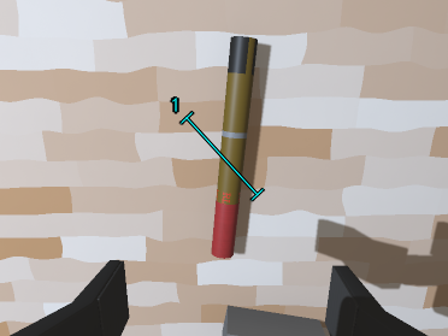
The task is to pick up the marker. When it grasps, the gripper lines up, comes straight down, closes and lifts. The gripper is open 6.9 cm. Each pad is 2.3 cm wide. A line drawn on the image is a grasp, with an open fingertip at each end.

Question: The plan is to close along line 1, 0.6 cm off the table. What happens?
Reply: It's held firmly, and lifts cleanly.
